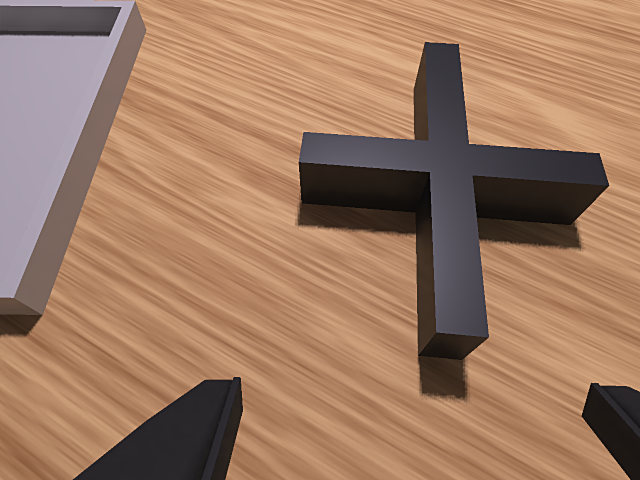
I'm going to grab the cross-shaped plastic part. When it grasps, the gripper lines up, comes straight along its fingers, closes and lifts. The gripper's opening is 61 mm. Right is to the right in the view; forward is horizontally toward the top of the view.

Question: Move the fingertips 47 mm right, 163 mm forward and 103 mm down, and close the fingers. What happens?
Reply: A finger hits the cross-shaped plastic part on the way in.

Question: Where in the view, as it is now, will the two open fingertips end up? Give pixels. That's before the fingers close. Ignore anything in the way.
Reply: [377, 132] and [481, 133]
